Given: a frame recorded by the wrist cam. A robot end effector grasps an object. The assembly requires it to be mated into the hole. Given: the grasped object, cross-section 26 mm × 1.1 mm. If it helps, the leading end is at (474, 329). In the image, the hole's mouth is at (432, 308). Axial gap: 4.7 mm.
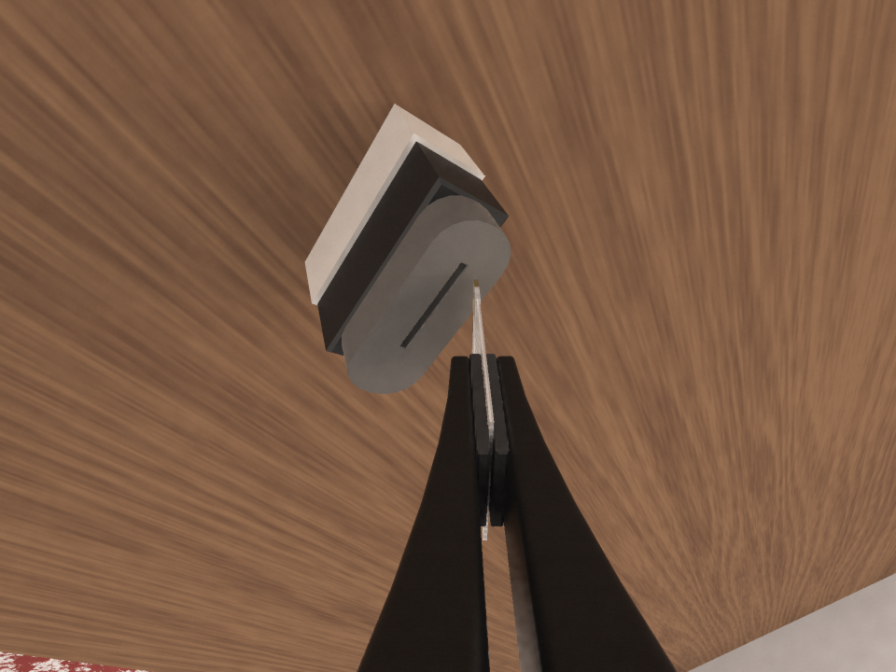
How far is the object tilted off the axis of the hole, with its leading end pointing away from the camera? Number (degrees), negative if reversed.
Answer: 17
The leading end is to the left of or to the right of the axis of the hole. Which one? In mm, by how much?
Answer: Right, 6.9 mm
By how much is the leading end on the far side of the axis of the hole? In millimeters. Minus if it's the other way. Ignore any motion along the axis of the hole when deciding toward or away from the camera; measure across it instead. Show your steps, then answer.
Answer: Leading end at (474, 329), hole at (432, 308)
Gap along the axis ≈ 4.7 mm
Pushed straight in, it lands at (468, 316)
Its miss has a component of 23.1 px further from the camera
Scale that way ≈ 3.04 px/mm
Offset = 23.1 / 3.04 = 7.6 mm
Answer: 7.6
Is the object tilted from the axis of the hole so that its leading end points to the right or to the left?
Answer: Right
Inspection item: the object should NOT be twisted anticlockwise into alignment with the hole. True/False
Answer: True
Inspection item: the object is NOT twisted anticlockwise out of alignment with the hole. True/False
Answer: False
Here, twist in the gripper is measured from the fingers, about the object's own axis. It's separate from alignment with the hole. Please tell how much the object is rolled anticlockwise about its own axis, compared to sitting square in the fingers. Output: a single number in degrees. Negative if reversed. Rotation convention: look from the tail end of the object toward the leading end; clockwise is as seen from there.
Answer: 0
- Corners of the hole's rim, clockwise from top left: (461, 263), (467, 265), (405, 348), (399, 347)
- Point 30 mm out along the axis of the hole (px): (473, 402)
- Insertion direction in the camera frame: [-0.29, -0.65, 0.70]
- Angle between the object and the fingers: 0°
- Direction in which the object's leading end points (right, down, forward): [0.00, -0.51, 0.86]
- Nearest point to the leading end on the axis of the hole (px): (437, 320)
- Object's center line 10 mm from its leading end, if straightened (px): (488, 357)
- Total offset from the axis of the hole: 10.3 mm
